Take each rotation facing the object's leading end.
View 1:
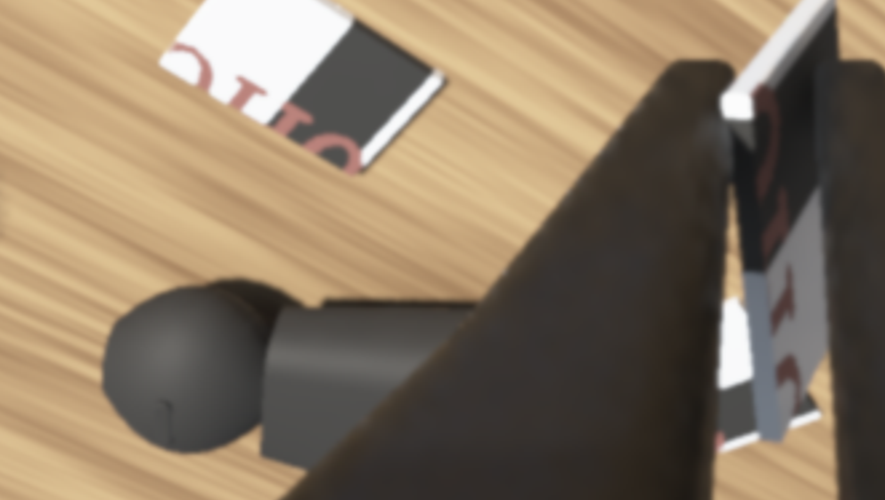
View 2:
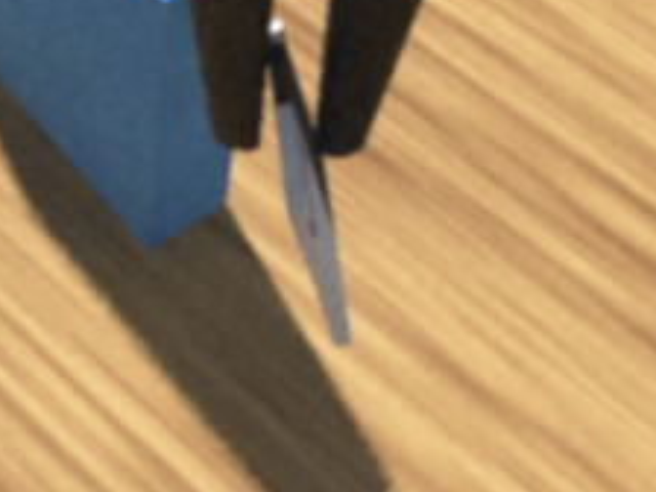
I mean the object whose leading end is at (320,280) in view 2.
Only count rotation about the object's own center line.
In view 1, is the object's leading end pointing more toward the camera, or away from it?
away
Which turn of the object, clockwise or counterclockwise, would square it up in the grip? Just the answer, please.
clockwise
